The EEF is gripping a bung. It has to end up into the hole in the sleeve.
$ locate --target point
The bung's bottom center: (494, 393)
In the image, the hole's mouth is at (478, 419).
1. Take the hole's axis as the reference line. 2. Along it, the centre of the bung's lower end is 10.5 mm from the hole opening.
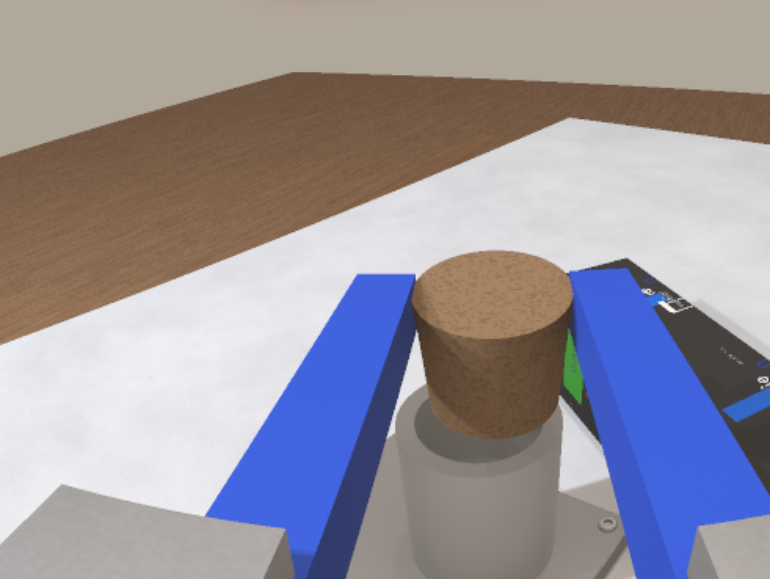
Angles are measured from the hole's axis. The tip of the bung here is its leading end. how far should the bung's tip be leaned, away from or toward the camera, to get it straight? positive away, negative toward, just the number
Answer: -4°
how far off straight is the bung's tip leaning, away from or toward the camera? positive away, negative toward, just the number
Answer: +4°
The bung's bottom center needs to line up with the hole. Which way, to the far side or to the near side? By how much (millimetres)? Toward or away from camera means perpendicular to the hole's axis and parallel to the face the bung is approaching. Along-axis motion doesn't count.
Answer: Far side, 4.2 mm
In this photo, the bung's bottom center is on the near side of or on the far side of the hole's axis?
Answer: Near side
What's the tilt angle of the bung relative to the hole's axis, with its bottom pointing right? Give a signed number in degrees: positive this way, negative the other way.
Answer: 0
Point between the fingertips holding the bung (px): (492, 299)
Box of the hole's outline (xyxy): [414, 381, 543, 463]
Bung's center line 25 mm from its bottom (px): (492, 295)
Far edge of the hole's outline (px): (478, 381)
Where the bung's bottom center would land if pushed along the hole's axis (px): (495, 430)
